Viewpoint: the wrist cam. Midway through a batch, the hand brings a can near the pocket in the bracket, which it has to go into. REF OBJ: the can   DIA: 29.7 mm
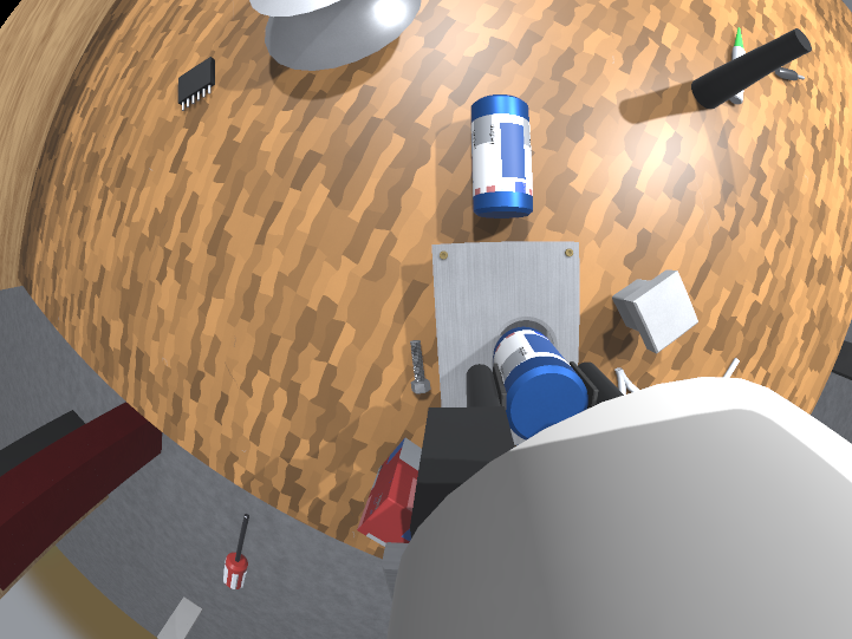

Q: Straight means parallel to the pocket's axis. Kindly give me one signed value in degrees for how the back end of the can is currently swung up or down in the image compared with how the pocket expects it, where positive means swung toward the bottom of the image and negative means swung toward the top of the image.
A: +2.6°

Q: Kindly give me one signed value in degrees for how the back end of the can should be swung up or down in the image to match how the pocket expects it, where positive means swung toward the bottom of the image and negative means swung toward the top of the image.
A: -2.6°

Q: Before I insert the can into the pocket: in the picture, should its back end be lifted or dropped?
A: Lifted

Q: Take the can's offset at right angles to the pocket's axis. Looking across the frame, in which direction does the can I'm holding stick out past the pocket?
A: To the left.

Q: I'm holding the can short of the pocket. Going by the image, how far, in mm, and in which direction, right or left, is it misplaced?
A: 2 mm, left

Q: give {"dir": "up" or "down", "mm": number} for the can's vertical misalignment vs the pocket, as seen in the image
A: {"dir": "down", "mm": 1}

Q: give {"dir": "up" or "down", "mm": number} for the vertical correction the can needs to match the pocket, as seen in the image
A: {"dir": "up", "mm": 1}

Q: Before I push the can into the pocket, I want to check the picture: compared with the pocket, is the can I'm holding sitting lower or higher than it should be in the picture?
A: lower
